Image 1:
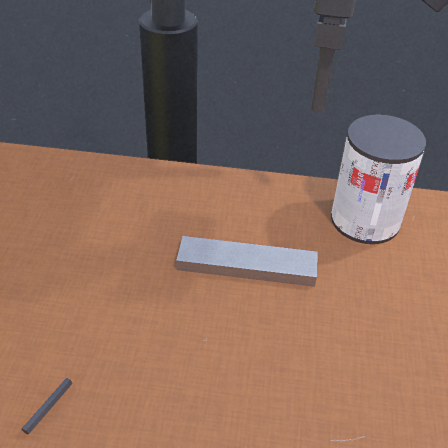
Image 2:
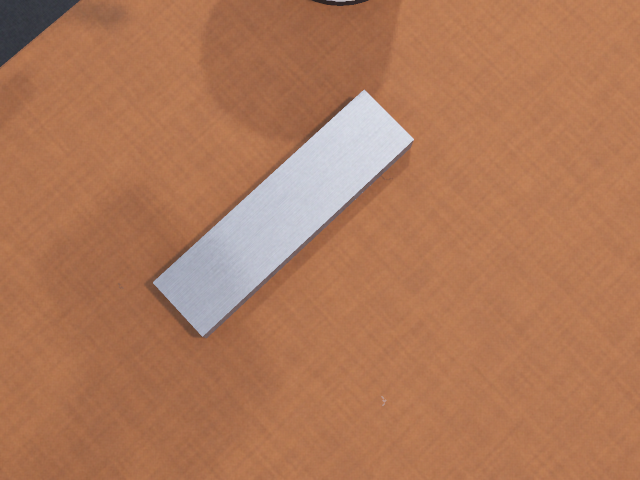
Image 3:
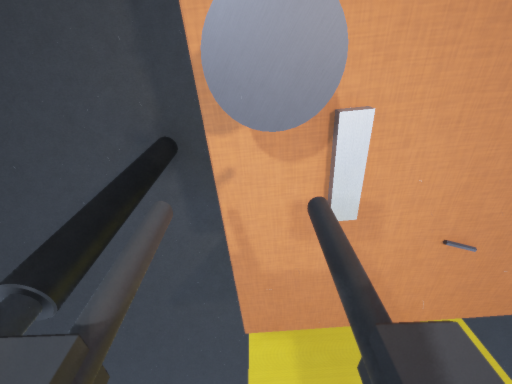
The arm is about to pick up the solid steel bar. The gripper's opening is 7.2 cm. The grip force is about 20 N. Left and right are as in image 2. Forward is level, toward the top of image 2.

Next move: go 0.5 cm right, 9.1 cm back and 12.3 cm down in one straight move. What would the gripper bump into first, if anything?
Nothing
